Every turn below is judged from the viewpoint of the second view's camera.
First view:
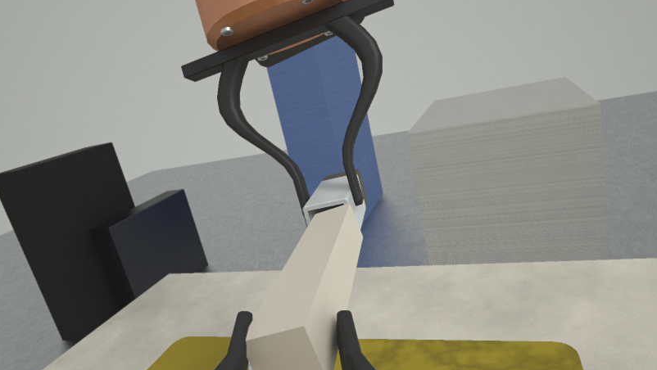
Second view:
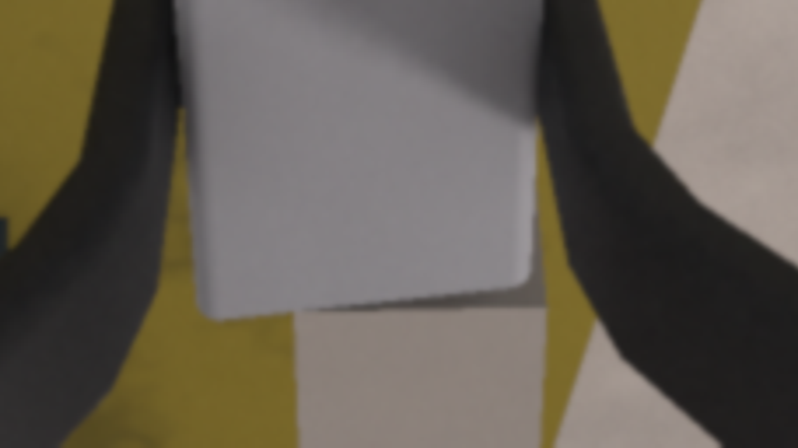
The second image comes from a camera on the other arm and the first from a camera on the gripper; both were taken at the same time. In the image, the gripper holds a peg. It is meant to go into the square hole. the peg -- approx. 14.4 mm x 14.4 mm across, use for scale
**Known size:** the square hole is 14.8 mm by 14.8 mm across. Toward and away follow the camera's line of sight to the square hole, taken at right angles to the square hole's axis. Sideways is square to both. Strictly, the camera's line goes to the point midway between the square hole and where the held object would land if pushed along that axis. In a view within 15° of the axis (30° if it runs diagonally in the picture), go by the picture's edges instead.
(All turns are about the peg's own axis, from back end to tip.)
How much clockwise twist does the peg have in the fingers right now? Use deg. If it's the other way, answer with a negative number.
22
